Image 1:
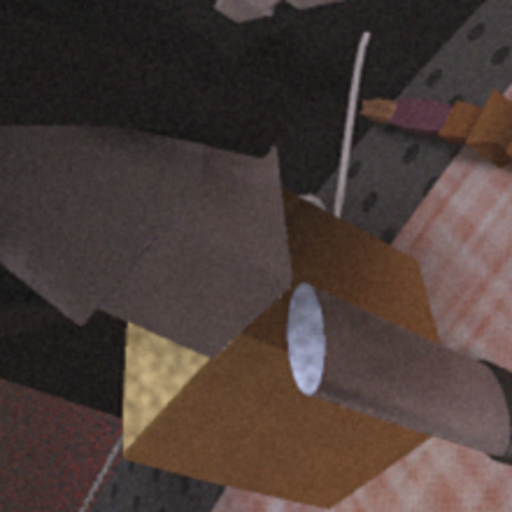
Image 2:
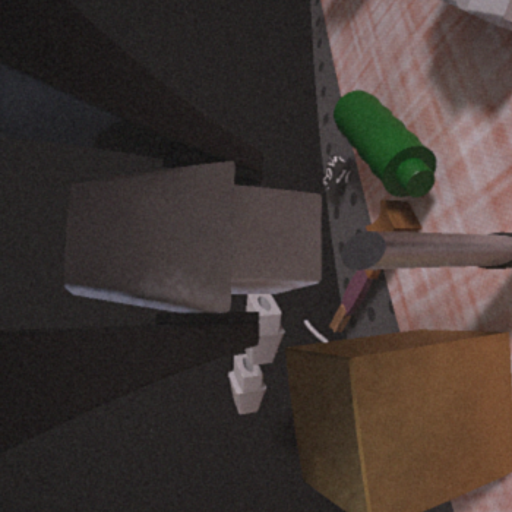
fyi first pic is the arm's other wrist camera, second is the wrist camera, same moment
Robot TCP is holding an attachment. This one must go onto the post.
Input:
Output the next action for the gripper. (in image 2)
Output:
Tilt the attachment's back end 4° toward the bottom of the picture, pivoting on its leading end. Move the attachment 0.9 mm toward the bottom of the picture and 10.5 mm toward the viewer. Then push it straight on.

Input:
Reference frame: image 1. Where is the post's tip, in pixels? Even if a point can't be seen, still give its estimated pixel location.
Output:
(305, 336)

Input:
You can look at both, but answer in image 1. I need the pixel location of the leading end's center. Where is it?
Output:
(243, 247)

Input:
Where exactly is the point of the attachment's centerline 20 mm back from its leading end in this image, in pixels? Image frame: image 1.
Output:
(132, 183)

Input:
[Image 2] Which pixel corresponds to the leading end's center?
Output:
(294, 248)

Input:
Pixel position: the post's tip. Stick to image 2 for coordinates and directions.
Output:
(361, 251)

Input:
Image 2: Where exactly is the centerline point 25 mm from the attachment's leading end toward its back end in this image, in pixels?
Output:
(188, 244)

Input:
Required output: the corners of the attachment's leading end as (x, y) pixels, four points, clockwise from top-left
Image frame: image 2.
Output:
(274, 223), (322, 192), (322, 282), (273, 294)

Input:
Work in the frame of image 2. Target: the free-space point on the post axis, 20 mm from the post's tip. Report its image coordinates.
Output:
(277, 253)

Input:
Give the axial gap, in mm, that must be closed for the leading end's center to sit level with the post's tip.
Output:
12.0 mm

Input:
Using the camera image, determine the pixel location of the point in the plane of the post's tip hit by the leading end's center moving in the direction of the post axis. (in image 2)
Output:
(340, 247)

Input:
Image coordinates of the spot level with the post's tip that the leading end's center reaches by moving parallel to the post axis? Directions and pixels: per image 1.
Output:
(306, 276)
